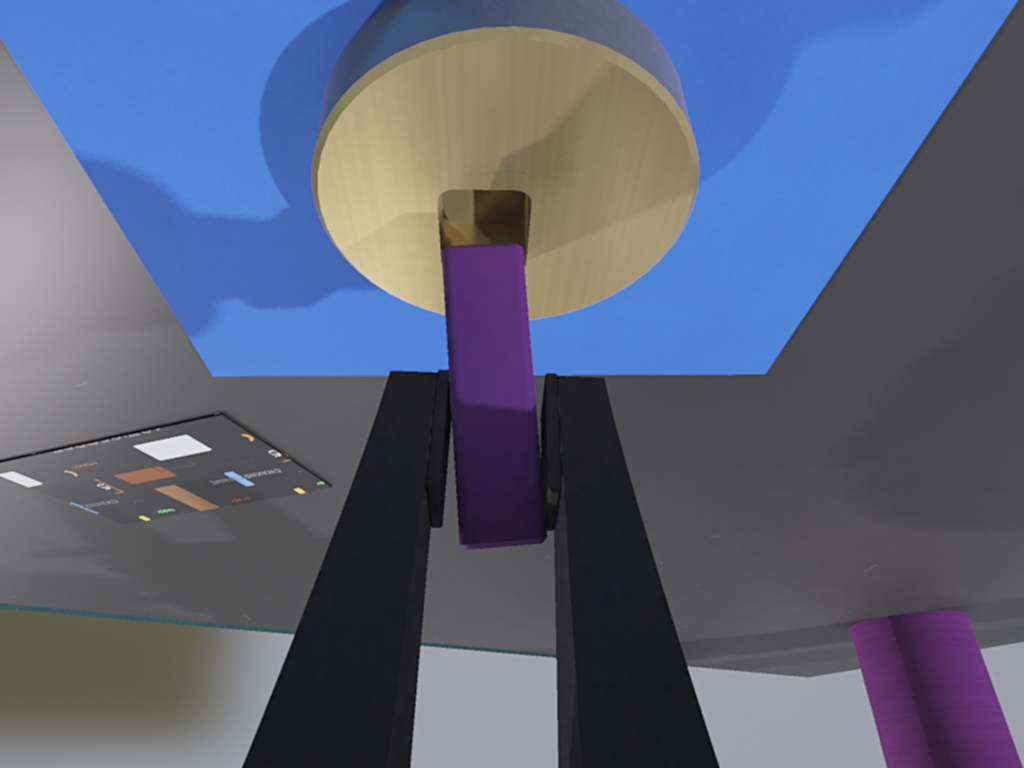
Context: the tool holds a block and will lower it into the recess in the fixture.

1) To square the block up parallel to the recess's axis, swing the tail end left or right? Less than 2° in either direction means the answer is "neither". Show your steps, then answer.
Leading end at (481, 262)
30 mm back along its center line: (496, 465)
If it were straight, that would be at (482, 445)
The difference has a component of 13.6 px right
At about 7.55 px/mm, that's 13.6 / 7.55 = 1.8 mm
Its tail end leans asin(1.8 / 30) = 3° that way, so its leading end points left
Answer: left
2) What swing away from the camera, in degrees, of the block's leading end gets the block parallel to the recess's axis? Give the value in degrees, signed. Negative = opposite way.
21
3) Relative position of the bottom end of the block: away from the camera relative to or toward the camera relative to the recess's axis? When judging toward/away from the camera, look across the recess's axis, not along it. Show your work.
Leading end at (481, 262), recess at (484, 234)
Gap along the axis ≈ 4.6 mm
Pushed straight in, it lands at (481, 238)
Its miss has a component of 4.4 px away from the camera
Scale that way ≈ 4.65 px/mm
Offset = 4.4 / 4.65 = 0.9 mm
Answer: away
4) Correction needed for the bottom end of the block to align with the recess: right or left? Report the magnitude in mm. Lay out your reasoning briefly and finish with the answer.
Leading end at (481, 262), recess at (484, 234)
Gap along the axis ≈ 4.6 mm
Pushed straight in, it lands at (481, 238)
Its miss has a component of 3.3 px left
Scale that way ≈ 6.65 px/mm
Offset = 3.3 / 6.65 = 0.5 mm
Answer: right, 0.5 mm
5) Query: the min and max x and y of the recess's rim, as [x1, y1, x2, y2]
[436, 189, 532, 273]
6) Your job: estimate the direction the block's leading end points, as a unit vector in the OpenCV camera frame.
[-0.08, -0.98, 0.17]
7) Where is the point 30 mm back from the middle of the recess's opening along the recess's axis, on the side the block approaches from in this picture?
(486, 409)
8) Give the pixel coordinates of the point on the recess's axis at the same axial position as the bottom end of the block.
(484, 257)
